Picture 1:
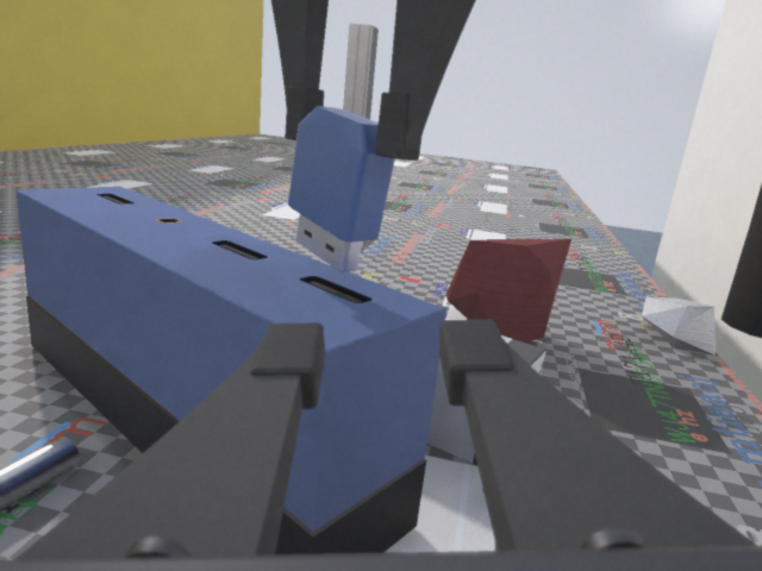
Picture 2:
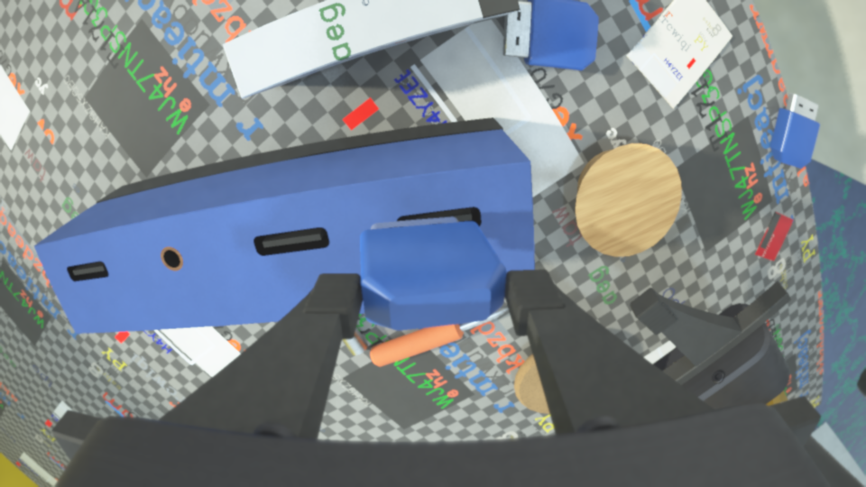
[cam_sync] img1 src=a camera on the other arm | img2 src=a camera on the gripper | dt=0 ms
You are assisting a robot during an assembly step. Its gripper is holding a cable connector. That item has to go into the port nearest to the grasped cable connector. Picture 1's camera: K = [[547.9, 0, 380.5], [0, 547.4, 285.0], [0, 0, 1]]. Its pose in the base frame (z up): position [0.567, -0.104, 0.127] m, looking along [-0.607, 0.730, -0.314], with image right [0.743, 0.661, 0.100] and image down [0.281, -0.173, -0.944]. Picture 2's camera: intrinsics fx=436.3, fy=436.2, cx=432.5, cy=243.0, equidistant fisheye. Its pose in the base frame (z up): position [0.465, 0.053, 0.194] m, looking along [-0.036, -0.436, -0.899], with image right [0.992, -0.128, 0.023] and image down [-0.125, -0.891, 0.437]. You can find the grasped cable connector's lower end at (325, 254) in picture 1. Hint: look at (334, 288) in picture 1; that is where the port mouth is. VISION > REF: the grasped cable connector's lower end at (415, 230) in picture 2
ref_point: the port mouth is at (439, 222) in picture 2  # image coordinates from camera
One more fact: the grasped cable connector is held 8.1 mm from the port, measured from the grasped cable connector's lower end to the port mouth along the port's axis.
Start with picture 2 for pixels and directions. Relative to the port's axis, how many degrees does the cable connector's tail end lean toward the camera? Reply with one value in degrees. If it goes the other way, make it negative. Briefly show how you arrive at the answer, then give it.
Tip at (415, 230)
30 mm back along its center line: (432, 284)
If it were straight, that would be at (413, 286)
The difference has a component of 1.0 px toward the camera
At about 3.91 px/mm, that's 1.0 / 3.91 = 0.3 mm
Its tail end leans asin(0.3 / 30) = 1° that way, so its tip points away from the camera
Answer: 1

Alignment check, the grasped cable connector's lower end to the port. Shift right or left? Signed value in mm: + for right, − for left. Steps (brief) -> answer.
Tip at (415, 230), port at (439, 222)
Gap along the axis ≈ 8.1 mm
Pushed straight in, it lands at (415, 219)
Its miss has a component of 23.5 px left
Scale that way ≈ 3.37 px/mm
Offset = 23.5 / 3.37 = 7.0 mm
Answer: 7.0

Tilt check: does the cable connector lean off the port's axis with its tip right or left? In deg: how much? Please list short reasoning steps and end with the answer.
Tip at (415, 230)
30 mm back along its center line: (432, 284)
If it were straight, that would be at (413, 286)
The difference has a component of 19.6 px right
At about 4.59 px/mm, that's 19.6 / 4.59 = 4.3 mm
Its tail end leans asin(4.3 / 30) = 8° that way, so its tip points left
Answer: Left, 8°

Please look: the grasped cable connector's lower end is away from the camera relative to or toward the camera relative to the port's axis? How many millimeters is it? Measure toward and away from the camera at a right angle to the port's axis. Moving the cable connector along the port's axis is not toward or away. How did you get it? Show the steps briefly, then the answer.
Picture 2: tip at (415, 230), port at (439, 222)
Picture 1: tip at (325, 254), port at (334, 288)
Let g be the gap along the axis, d the offset away from picture 2's camera, and s the offset to the right in picture 2
s ≈ -7.0 mm
In picture 2 it looks 1.7 mm out along the axis: 0.39 g + 0.92 d + 0.06 s = 1.7
In picture 1 it looks 9.7 mm out along the axis: 0.94 g - 0.21 d - 0.25 s = 9.7
Solving: g = 8.2 mm, d = -1.2 mm
Answer: Toward, 1.2 mm

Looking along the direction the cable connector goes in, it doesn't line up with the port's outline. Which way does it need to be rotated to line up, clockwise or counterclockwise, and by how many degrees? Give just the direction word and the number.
counterclockwise 6

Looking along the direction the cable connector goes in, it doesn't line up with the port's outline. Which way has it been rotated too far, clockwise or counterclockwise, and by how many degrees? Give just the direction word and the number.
clockwise 6

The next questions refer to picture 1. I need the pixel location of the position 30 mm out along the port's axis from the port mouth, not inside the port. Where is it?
(342, 183)

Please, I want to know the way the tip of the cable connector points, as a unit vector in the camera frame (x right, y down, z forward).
[-0.20, 0.89, 0.40]

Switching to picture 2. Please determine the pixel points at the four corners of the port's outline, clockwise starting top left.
(395, 216), (480, 205), (482, 228), (399, 238)

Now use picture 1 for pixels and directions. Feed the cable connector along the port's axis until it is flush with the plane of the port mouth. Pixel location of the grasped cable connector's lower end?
(323, 281)

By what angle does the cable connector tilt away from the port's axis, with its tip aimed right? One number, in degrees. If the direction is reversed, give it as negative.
-5

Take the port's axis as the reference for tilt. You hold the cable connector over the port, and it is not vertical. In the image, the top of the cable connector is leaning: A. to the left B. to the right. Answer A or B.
B
